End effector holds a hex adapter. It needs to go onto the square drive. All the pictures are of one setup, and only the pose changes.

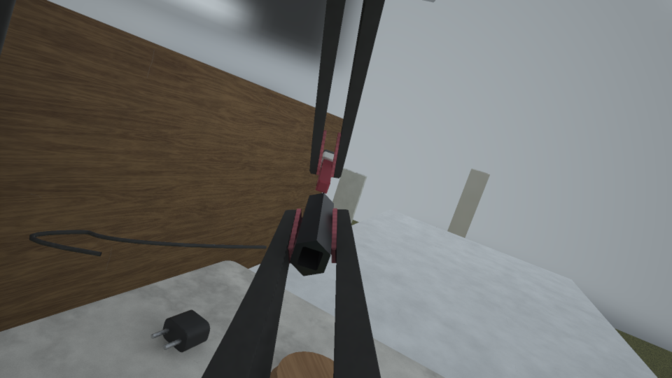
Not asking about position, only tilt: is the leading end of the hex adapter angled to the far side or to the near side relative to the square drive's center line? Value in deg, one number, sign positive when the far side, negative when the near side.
+0.2
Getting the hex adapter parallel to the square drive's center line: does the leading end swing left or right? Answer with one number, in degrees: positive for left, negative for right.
-0.1
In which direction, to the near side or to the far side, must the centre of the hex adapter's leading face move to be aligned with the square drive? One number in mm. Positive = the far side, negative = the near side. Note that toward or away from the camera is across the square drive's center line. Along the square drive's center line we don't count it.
-0.1
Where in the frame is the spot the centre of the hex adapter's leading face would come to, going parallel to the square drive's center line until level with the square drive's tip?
(322, 187)

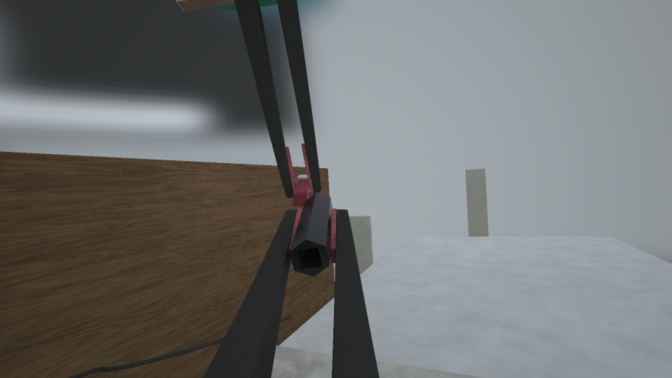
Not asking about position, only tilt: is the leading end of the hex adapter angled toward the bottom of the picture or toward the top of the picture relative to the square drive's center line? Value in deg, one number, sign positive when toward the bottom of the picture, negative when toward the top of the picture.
-9.1
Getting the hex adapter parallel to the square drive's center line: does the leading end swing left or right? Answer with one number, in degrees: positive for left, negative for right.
+4.1
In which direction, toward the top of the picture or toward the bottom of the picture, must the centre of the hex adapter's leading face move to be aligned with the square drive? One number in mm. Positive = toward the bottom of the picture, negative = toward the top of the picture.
-2.7
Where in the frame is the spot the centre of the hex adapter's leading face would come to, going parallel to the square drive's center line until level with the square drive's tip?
(319, 205)

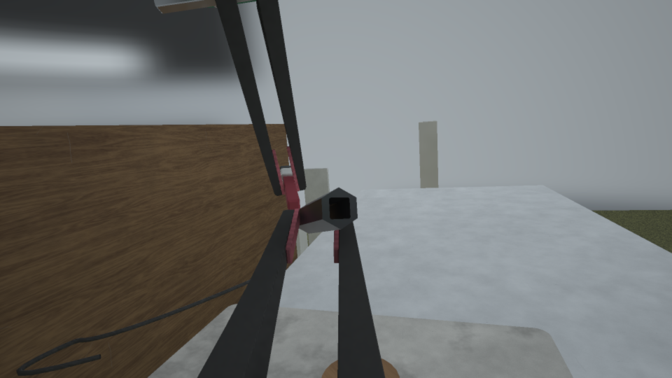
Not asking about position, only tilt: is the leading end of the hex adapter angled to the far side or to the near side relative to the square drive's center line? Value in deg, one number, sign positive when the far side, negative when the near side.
+22.3
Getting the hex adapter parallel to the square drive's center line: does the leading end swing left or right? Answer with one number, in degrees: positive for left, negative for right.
-11.4
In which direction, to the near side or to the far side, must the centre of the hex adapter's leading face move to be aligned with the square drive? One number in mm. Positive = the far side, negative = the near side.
+1.5
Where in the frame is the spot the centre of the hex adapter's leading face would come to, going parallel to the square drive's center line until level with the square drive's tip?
(302, 200)

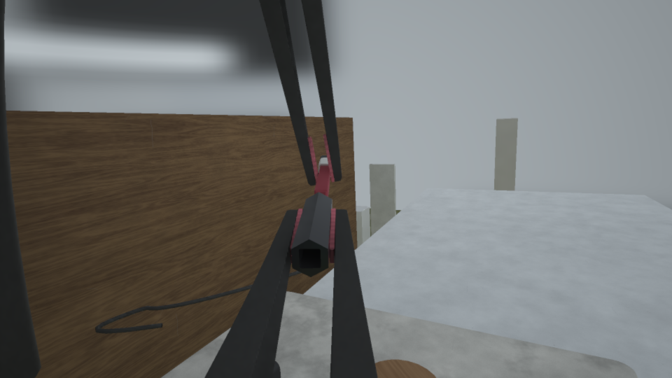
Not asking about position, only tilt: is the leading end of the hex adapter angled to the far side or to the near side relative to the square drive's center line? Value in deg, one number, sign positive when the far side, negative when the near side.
0.0
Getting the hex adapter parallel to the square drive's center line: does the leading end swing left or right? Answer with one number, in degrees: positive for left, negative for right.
0.0
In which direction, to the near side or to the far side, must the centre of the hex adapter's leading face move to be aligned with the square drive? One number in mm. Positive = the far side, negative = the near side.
0.0
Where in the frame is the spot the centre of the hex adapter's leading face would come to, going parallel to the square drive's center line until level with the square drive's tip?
(320, 196)

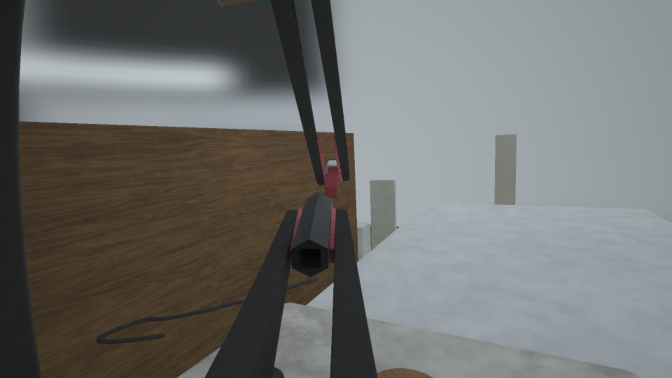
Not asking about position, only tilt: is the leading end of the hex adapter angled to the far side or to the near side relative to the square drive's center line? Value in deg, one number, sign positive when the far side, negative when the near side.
-2.8
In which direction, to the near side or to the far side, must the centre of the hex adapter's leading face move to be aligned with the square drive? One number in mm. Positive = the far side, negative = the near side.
-2.0
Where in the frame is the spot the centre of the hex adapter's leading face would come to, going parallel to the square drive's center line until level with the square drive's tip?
(321, 194)

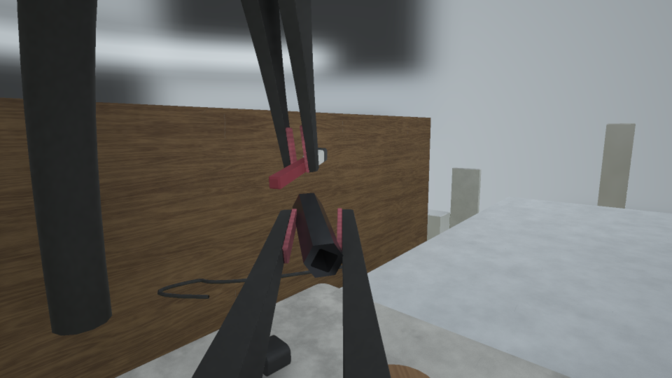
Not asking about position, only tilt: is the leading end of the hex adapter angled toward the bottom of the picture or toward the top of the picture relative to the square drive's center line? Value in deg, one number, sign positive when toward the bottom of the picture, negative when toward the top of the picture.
-1.7
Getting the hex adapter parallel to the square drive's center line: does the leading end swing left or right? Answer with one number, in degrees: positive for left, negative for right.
-26.3
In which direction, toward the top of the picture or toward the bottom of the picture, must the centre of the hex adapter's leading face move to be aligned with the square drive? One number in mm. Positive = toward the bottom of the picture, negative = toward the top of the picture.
-3.7
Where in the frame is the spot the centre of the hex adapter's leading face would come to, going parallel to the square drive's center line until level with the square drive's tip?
(318, 194)

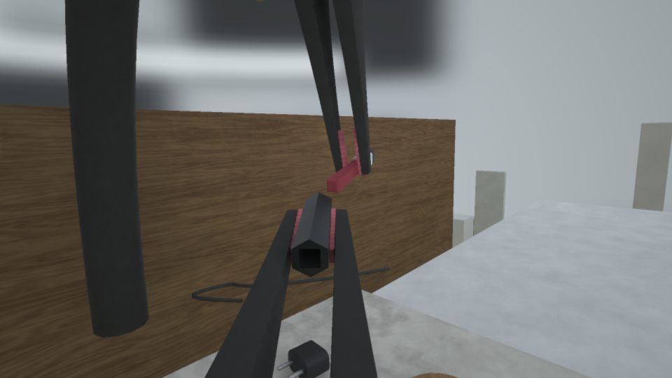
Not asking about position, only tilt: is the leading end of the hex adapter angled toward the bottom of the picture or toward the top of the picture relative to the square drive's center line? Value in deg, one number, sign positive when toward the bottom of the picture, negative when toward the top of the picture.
-0.3
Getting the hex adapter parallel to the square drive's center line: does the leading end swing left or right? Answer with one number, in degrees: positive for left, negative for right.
-17.5
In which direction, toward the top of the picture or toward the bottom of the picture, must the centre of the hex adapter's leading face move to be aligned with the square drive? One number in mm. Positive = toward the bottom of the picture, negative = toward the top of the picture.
-3.8
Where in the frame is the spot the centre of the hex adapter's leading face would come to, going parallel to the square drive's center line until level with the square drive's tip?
(332, 193)

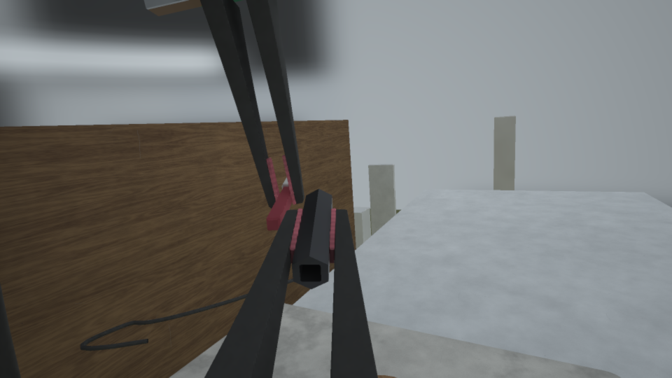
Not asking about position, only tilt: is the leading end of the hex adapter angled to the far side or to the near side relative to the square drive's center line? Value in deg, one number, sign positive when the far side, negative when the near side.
-8.3
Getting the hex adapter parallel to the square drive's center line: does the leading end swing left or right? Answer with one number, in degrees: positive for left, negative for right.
-2.8
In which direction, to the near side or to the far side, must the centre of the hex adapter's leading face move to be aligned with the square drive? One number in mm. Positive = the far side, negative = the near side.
+18.2
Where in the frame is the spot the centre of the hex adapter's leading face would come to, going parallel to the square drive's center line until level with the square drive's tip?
(319, 200)
